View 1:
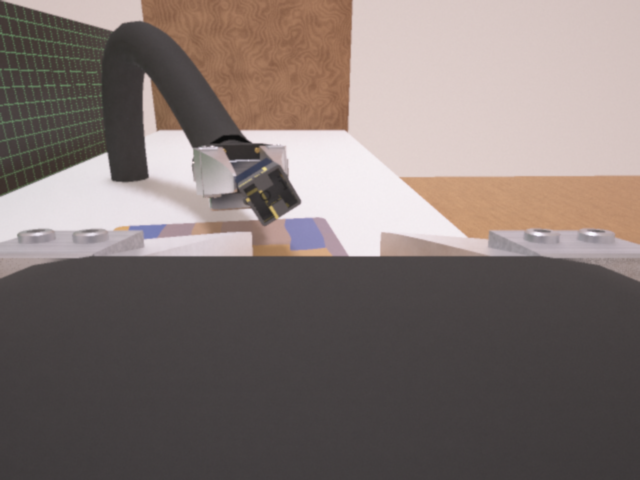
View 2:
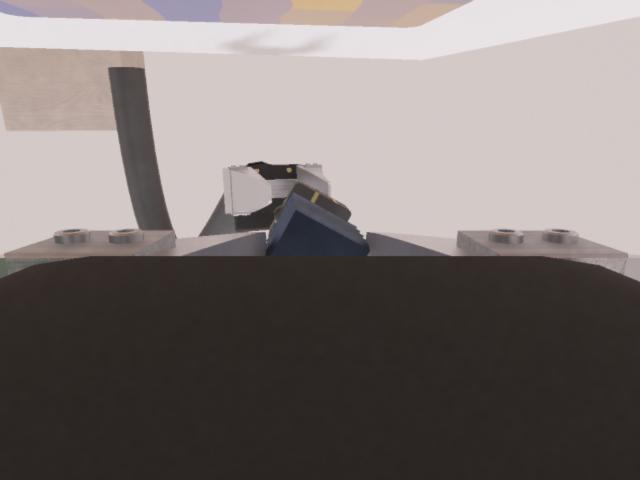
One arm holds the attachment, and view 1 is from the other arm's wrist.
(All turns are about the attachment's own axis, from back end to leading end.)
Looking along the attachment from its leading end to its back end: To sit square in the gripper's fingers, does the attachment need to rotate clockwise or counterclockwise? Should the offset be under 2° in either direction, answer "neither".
Clockwise

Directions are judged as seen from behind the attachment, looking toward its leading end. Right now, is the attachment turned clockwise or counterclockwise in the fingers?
Clockwise

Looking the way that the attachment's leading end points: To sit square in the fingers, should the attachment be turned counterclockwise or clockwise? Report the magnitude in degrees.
Counterclockwise, 29°
